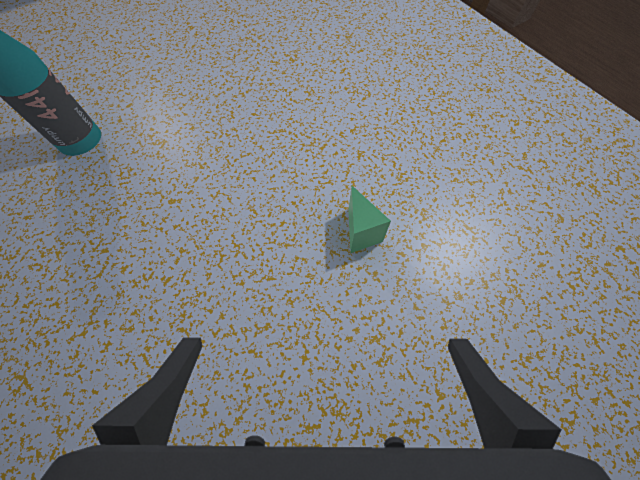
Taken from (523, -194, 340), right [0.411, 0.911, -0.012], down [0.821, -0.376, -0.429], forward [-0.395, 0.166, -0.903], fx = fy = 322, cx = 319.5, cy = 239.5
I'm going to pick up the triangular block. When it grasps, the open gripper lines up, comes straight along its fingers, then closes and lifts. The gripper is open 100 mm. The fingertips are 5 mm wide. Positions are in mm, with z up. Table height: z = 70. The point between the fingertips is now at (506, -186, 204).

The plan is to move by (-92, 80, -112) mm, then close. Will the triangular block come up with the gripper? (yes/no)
yes

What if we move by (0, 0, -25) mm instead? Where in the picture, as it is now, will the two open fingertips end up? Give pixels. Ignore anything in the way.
(219, 348) and (430, 350)

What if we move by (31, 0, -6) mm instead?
(228, 418) and (488, 420)
